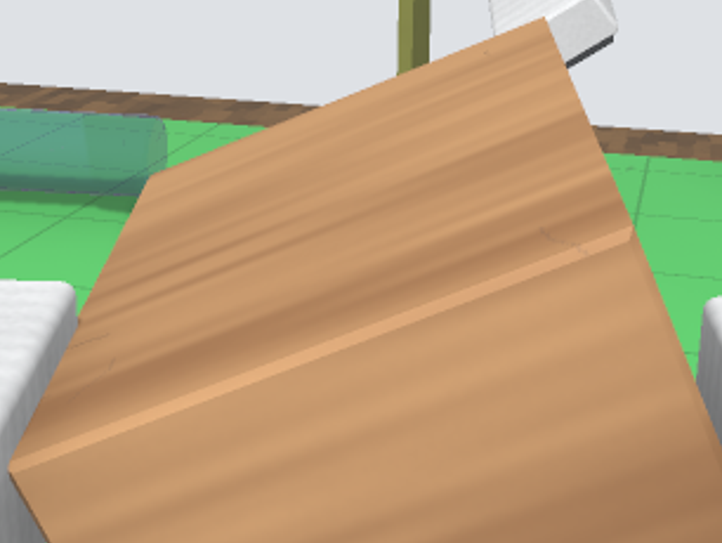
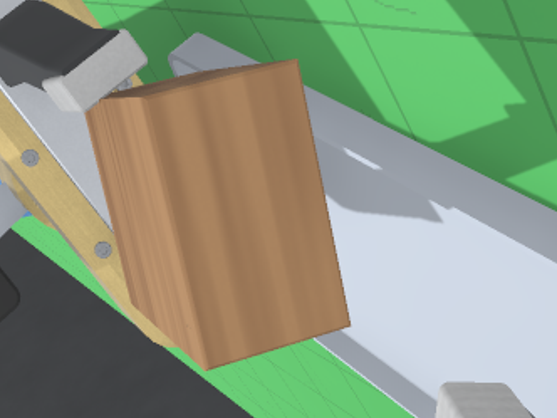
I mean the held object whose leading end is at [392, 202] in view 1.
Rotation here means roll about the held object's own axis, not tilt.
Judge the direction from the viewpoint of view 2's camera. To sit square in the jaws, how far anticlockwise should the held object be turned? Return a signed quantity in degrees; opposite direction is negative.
24

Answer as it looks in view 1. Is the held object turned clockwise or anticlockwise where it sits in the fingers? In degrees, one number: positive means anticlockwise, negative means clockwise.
24

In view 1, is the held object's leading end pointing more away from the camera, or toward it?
away

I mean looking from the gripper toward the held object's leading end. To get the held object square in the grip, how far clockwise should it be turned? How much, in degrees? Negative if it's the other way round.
24
